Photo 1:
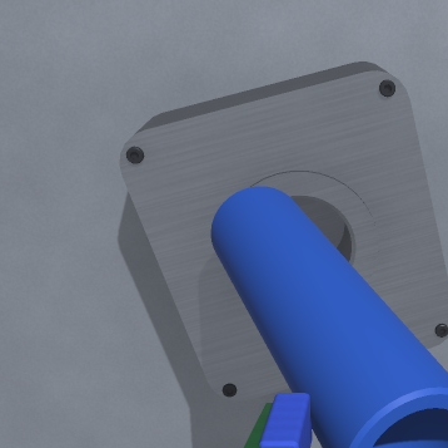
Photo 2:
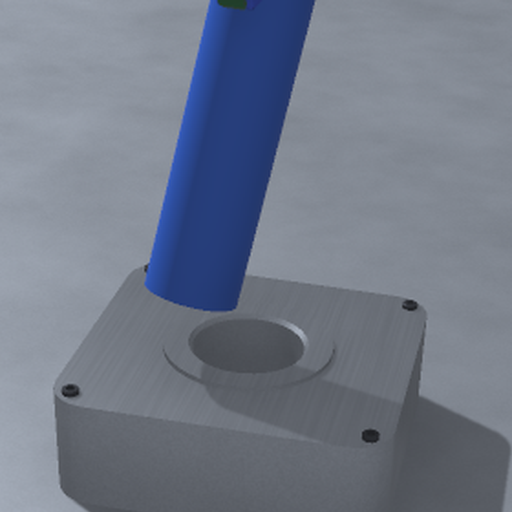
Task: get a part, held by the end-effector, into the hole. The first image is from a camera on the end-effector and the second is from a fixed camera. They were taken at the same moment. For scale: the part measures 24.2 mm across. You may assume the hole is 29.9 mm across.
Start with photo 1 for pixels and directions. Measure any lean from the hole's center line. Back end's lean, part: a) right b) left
a

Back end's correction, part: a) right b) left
b

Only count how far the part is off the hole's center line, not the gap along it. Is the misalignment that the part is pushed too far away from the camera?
No

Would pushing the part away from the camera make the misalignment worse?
No

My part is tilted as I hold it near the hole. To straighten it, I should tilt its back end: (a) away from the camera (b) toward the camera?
b

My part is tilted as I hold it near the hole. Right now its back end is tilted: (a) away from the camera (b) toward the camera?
a

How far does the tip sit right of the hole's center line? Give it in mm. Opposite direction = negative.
-12
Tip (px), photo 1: [258, 231]
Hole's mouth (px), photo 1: [301, 249]
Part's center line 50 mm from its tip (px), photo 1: [324, 325]
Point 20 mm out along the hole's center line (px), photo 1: [303, 274]
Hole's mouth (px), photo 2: [248, 342]
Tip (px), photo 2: [191, 294]
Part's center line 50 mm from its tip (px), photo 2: [237, 103]
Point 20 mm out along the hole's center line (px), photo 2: [250, 275]
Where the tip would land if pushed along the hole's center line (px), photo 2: [191, 349]
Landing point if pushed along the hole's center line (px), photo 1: [259, 212]
